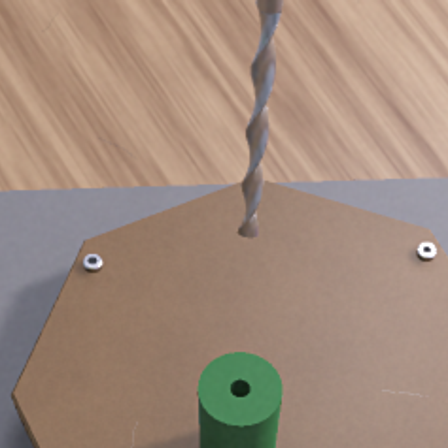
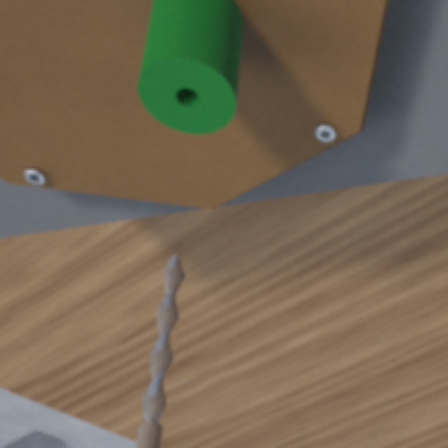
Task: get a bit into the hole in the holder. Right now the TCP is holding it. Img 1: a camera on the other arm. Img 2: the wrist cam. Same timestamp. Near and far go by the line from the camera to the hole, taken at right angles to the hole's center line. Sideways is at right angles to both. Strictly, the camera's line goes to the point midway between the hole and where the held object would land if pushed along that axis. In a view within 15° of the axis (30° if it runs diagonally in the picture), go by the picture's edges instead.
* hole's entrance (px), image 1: (240, 388)
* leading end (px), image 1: (247, 233)
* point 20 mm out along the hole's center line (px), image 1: (243, 320)
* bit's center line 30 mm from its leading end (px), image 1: (266, 32)
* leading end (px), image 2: (176, 261)
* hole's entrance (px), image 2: (188, 97)
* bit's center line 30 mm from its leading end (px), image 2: (154, 409)
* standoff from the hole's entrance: 41.2 mm
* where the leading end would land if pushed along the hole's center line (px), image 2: (197, 97)
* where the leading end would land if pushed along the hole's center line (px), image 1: (239, 396)

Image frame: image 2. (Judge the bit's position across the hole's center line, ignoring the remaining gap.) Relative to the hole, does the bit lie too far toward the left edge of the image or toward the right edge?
It lies too far toward the right edge.

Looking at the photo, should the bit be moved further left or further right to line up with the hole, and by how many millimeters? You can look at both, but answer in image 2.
Further left, 1.8 mm

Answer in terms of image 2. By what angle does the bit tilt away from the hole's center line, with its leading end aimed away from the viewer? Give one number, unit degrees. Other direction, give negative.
2

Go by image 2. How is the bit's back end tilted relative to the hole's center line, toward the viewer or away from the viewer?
toward

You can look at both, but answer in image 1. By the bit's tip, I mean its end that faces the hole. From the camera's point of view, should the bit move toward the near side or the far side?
Toward the far side.

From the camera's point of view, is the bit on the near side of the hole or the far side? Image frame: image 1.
The near side.
